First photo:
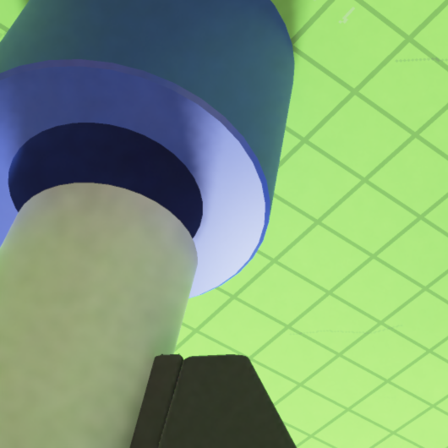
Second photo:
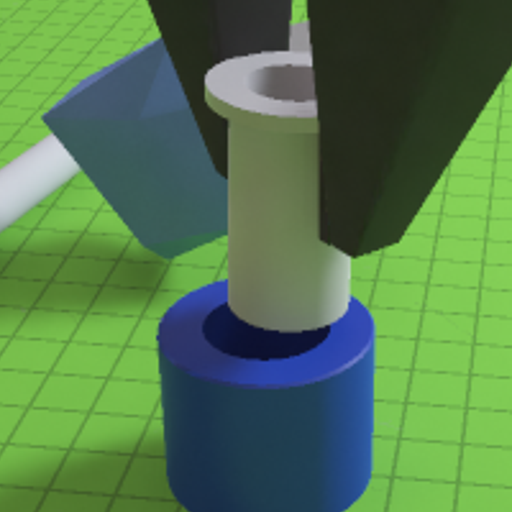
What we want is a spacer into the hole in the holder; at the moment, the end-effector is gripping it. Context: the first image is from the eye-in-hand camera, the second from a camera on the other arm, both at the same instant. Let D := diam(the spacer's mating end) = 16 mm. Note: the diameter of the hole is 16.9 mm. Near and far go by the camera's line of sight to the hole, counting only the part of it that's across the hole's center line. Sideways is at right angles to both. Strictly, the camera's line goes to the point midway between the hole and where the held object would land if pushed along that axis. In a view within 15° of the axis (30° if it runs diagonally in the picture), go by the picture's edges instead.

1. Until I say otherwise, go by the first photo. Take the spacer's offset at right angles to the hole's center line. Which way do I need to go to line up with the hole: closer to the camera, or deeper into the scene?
Closer to the camera.
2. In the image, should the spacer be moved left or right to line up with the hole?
Left
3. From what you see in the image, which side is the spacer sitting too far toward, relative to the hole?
The right
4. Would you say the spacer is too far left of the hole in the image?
No
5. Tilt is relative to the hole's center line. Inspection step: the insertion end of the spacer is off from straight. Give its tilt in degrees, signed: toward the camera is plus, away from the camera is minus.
2°
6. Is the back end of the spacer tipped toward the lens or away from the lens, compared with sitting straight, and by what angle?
Away from the lens, 2°
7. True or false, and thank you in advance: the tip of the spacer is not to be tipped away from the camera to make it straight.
False
